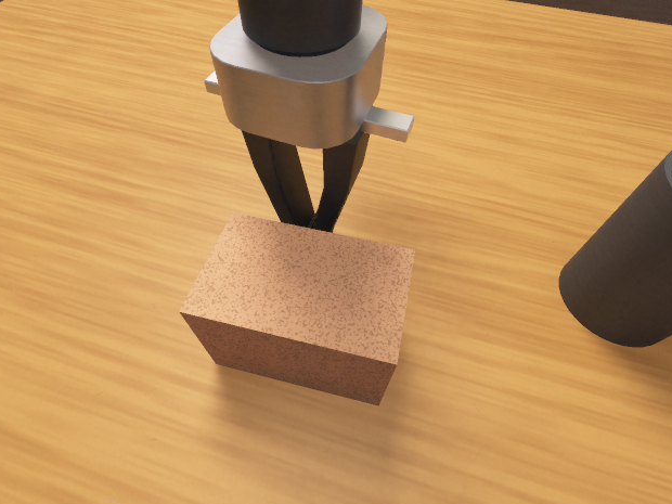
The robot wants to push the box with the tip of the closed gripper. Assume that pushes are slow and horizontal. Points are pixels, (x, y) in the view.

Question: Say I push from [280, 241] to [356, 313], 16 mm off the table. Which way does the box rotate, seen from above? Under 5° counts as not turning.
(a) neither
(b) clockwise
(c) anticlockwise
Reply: b
